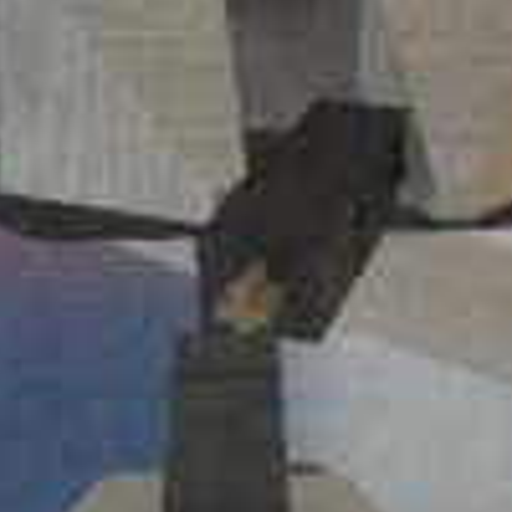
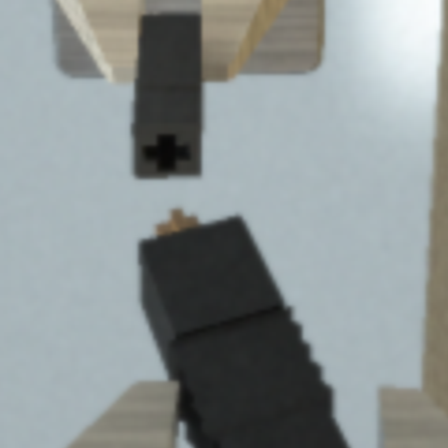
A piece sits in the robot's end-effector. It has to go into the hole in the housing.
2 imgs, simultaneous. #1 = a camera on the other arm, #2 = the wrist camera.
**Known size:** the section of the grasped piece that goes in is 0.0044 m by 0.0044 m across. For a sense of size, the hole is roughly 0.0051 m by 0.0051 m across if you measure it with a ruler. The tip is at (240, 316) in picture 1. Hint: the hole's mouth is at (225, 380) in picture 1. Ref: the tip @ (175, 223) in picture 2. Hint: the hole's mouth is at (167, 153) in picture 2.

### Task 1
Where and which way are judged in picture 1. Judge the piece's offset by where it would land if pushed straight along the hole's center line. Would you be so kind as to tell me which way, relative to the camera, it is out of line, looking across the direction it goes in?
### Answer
Away from the camera
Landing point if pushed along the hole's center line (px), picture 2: (177, 146)
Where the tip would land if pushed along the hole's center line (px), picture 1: (241, 392)
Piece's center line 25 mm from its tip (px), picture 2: (259, 416)
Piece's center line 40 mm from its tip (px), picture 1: (358, 140)
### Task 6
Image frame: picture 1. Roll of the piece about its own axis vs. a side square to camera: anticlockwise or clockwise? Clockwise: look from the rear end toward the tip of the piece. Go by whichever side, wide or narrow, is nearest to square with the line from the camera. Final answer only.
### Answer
Clockwise
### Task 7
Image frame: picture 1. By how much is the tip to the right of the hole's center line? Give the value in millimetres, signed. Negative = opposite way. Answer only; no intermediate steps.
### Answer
+1.2
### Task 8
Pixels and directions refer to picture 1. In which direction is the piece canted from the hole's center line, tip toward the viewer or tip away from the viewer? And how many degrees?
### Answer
Away, 1.3°
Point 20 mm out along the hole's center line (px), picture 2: (161, 284)
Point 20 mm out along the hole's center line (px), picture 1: (225, 265)
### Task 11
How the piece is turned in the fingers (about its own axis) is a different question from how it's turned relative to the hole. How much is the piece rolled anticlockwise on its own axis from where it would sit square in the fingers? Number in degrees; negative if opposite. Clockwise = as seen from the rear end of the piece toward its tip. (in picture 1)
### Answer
-0.4
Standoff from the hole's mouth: 12.5 mm
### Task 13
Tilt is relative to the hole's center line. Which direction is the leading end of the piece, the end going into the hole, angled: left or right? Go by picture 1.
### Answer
left
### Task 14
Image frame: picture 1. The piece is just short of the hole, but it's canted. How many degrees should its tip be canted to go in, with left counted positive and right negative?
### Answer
-18.4°
